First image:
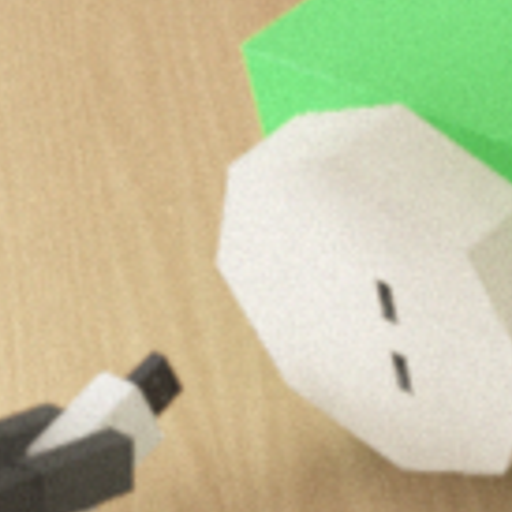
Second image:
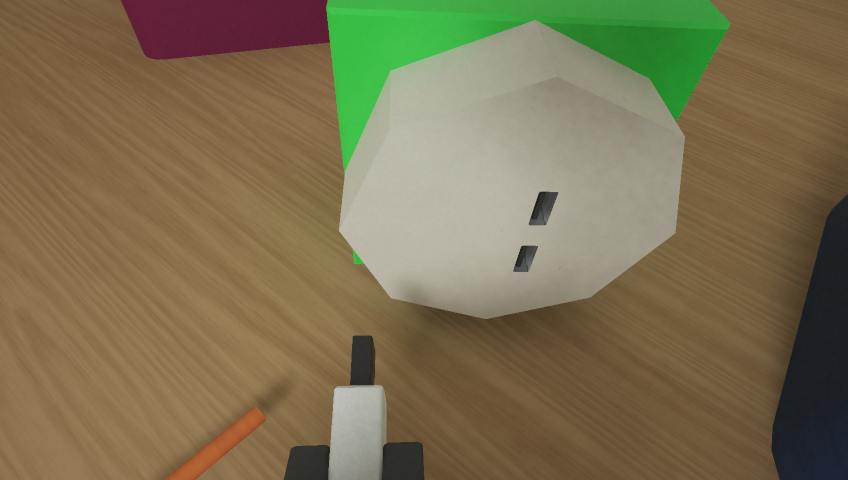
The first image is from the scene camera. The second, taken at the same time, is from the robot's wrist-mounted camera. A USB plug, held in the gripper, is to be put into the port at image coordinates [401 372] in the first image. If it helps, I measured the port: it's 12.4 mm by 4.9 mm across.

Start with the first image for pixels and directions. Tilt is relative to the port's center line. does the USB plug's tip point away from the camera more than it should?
no
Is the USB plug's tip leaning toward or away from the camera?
It's leaning toward the camera.
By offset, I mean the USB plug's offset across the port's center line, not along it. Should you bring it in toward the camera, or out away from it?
In toward the camera
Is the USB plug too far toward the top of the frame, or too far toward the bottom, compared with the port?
Too far toward the top
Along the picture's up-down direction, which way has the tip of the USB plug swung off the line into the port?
Upward
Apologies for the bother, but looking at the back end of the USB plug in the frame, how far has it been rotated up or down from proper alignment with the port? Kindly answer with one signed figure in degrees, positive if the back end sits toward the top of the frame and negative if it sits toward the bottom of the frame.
-6.0°
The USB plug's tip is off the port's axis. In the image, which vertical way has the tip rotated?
Up
